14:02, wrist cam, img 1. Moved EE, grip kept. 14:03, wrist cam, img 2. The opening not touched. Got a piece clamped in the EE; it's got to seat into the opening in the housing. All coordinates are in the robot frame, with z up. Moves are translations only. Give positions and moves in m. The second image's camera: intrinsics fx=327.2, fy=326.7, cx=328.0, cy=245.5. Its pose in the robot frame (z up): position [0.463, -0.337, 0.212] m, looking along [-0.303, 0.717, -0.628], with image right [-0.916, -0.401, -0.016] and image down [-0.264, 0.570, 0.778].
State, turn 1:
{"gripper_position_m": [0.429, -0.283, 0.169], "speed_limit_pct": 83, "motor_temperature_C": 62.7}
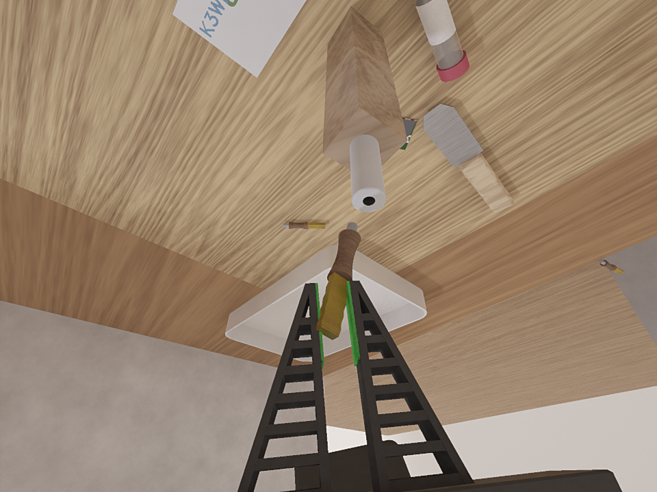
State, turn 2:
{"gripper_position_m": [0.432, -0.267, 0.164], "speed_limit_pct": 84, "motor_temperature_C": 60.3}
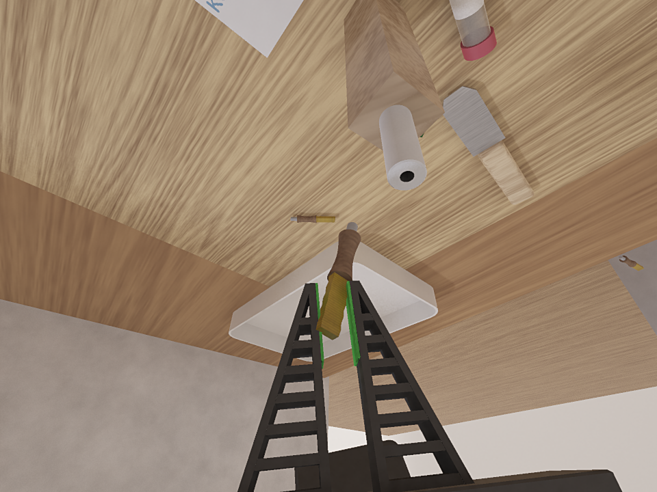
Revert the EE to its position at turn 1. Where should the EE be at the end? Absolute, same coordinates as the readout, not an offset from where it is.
[0.429, -0.283, 0.169]

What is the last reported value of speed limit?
84%
